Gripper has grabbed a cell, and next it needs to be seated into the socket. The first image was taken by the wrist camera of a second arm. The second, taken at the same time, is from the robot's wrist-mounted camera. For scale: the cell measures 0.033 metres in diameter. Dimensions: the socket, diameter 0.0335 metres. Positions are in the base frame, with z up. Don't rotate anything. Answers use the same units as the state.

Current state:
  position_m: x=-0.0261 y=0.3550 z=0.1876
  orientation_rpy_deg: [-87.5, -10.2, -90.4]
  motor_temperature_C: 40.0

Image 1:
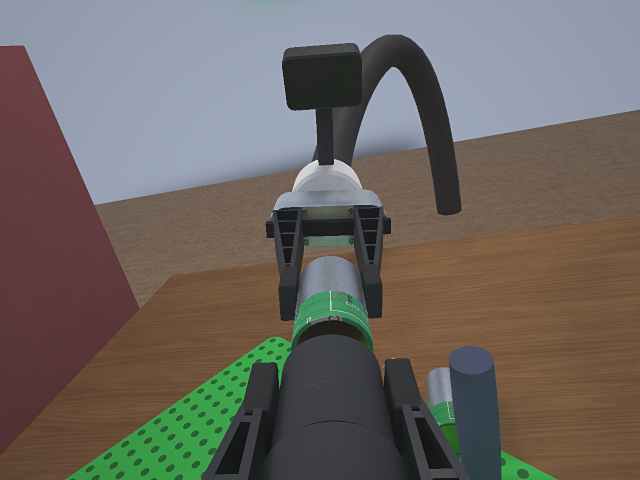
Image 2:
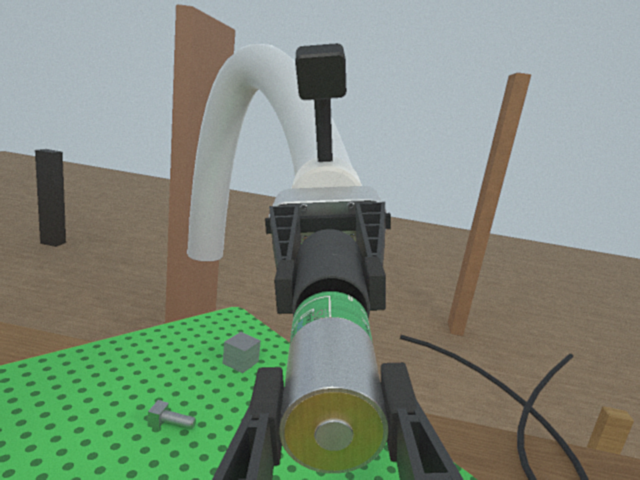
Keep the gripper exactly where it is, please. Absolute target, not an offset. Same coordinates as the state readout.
x=-0.0261 y=0.3550 z=0.1876
